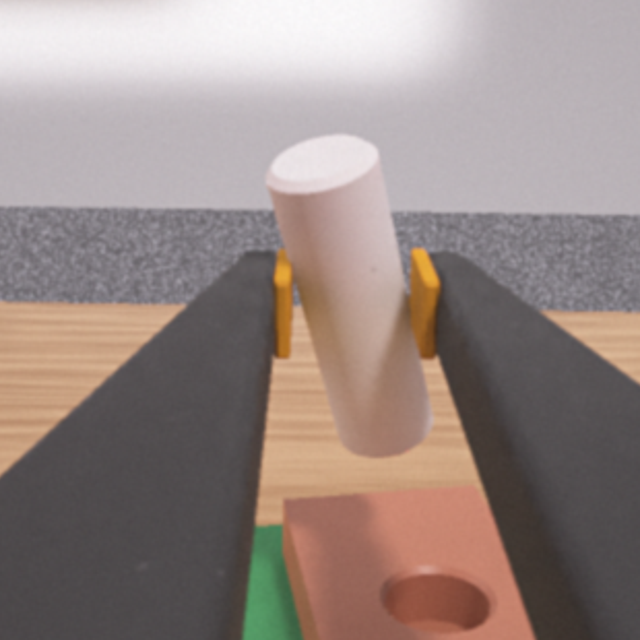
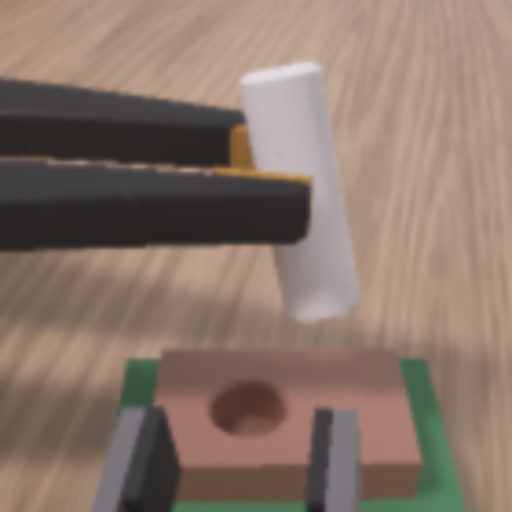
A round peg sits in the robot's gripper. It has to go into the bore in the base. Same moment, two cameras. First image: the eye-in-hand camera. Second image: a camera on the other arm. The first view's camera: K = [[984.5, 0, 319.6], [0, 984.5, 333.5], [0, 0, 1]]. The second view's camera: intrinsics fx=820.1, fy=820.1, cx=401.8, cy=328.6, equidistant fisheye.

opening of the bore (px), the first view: x=438, y=597
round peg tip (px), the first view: x=386, y=430
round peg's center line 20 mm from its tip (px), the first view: x=359, y=321
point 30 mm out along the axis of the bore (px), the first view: x=448, y=403
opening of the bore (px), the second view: x=248, y=407
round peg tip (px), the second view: x=323, y=309
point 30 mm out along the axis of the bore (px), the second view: x=247, y=278
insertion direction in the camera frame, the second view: [-0.11, 0.80, 0.59]
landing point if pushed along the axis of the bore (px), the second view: x=318, y=390
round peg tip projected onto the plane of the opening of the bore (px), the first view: x=382, y=548

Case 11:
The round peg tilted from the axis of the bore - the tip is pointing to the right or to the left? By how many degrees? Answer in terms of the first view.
12 degrees right

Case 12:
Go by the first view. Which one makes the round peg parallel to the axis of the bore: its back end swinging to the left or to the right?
right

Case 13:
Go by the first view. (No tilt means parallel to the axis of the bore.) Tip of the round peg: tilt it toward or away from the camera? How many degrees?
Toward, 16°

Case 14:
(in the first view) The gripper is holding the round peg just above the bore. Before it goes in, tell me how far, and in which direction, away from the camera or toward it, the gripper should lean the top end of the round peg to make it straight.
16 degrees, away from the camera

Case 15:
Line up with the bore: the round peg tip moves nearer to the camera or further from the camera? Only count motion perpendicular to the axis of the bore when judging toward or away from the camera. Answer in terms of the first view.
nearer

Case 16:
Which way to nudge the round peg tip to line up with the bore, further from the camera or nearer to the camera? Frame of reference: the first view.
nearer

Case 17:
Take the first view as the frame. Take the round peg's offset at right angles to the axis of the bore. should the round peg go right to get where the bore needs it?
yes

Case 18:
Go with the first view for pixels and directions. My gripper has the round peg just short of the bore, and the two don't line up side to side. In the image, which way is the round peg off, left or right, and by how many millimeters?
Left, 8 mm
